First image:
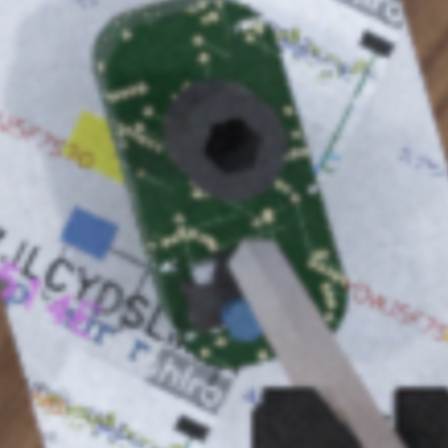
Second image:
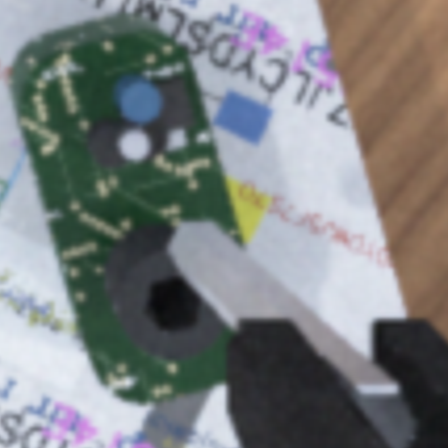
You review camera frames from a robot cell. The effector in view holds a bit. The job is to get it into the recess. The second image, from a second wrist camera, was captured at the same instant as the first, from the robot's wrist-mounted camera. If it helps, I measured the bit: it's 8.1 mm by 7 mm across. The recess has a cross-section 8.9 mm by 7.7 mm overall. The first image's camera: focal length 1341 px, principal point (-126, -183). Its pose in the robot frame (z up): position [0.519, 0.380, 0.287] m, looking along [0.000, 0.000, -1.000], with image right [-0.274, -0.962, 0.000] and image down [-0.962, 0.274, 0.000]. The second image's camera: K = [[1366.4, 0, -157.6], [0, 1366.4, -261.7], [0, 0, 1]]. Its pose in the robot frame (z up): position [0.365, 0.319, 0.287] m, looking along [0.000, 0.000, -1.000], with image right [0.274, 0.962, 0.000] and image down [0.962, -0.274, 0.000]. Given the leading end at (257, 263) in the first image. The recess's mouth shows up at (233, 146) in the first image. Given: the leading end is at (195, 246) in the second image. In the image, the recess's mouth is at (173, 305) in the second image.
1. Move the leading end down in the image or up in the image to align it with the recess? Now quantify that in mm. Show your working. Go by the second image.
Leading end at (195, 246), recess at (173, 305)
Gap along the axis ≈ 12.5 mm
Pushed straight in, it lands at (173, 214)
Its miss has a component of 90.2 px up in the image
Scale that way ≈ 6.86 px/mm
Offset = 90.2 / 6.86 = 13.1 mm
So: down, 13.1 mm
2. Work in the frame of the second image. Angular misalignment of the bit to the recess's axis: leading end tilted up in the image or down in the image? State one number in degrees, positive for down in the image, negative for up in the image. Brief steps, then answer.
Leading end at (195, 246)
50 mm back along its center line: (349, 395)
If it were straight, that would be at (324, 432)
The difference has a component of 36.0 px up in the image
At about 9.98 px/mm, that's 36.0 / 9.98 = 3.6 mm
Its back end leans asin(3.6 / 50) = 4° that way, so its leading end points down in the image
So: 4
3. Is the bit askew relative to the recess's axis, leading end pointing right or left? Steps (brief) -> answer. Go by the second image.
Leading end at (195, 246)
50 mm back along its center line: (349, 395)
If it were straight, that would be at (324, 432)
The difference has a component of 25.5 px right
At about 9.98 px/mm, that's 25.5 / 9.98 = 2.6 mm
Its back end leans asin(2.6 / 50) = 3° that way, so its leading end points left
So: left
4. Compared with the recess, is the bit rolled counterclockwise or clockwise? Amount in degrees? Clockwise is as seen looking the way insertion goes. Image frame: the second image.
clockwise, 16°
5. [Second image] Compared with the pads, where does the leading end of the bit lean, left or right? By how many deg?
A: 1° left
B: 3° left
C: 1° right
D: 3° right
B
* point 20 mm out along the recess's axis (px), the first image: (273, 183)
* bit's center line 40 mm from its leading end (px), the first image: (342, 410)
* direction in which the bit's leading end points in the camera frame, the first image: [0.05, -0.07, 1.00]
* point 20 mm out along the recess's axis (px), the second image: (210, 368)
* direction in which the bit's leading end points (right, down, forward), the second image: [-0.05, 0.07, 1.00]
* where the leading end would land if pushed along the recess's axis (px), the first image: (233, 235)
